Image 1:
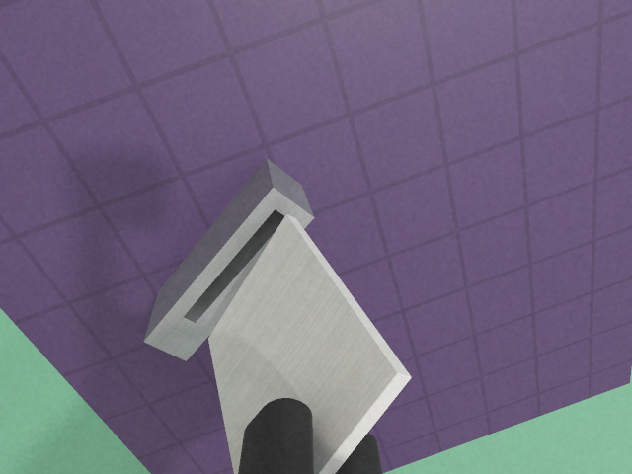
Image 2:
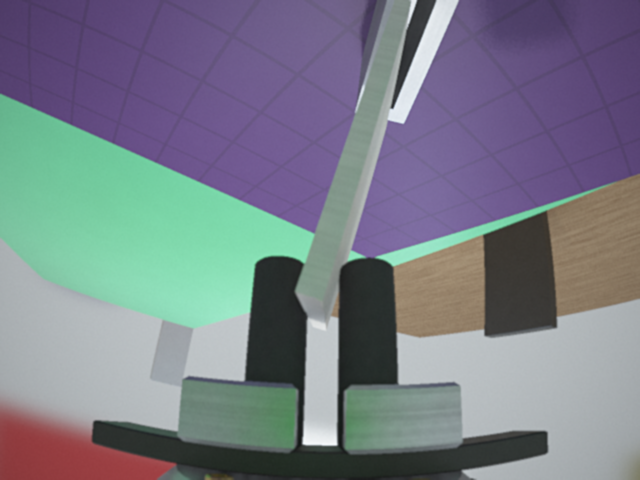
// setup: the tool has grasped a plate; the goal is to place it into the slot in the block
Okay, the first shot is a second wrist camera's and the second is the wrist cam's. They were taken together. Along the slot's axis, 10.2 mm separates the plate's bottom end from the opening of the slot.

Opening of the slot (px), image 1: [233, 269]
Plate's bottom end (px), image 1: [250, 280]
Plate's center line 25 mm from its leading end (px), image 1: [265, 317]
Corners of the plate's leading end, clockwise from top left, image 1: [286, 213], [296, 218], [218, 340], [208, 338]
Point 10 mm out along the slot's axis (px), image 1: [232, 282]
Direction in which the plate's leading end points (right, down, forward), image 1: [-0.34, -0.45, 0.83]
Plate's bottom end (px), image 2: [390, 72]
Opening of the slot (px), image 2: [408, 49]
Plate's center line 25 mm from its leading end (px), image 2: [375, 125]
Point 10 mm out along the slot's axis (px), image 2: [409, 65]
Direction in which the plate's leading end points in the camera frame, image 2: [0.30, -0.91, 0.30]
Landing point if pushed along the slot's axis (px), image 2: [391, 55]
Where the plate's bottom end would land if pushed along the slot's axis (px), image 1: [249, 267]
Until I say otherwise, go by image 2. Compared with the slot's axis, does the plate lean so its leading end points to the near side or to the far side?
Near side
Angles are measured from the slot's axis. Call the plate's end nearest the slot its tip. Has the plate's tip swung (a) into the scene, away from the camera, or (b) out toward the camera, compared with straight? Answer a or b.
b
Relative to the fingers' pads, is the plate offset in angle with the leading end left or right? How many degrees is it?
16 degrees right
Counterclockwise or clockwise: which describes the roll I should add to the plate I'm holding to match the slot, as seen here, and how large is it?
Clockwise, 7°.
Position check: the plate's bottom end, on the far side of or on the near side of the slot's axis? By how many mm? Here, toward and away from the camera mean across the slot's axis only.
3 mm to the far side
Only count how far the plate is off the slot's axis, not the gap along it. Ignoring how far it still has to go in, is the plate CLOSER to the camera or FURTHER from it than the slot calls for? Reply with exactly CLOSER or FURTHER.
FURTHER
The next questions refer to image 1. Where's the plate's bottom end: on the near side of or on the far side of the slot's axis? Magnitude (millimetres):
1 mm to the near side
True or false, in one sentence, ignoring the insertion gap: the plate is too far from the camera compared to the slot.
False, it is not too far from the camera.
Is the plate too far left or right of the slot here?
right
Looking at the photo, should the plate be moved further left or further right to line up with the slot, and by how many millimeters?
Further left, 7 mm
